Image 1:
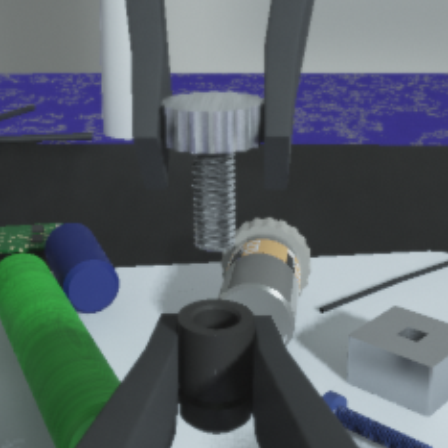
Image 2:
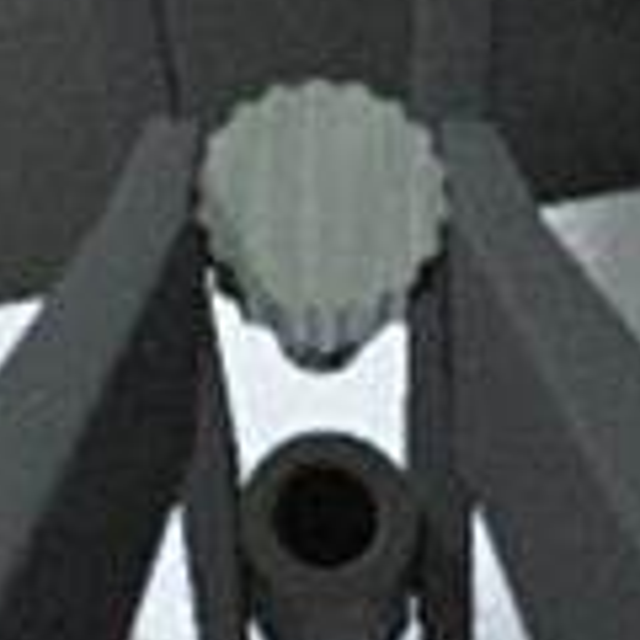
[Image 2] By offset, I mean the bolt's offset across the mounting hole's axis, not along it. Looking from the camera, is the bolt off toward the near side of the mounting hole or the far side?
Far side
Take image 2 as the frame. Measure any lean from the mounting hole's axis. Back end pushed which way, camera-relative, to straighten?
Away from the camera.
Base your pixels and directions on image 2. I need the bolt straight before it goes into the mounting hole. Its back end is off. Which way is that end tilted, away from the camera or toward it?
Toward the camera.
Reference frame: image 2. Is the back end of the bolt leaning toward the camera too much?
Yes
